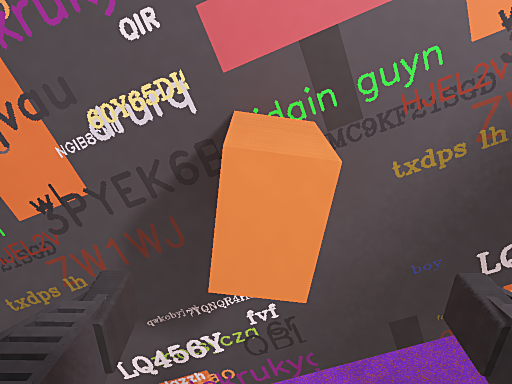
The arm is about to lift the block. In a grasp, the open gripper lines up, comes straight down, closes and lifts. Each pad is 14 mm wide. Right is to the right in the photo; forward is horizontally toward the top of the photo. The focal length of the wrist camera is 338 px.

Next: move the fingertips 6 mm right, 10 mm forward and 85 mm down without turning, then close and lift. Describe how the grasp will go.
It's held firmly, and lifts cleanly.

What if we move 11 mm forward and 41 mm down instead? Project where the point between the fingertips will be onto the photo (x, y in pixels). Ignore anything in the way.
(283, 196)

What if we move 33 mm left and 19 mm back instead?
(177, 343)
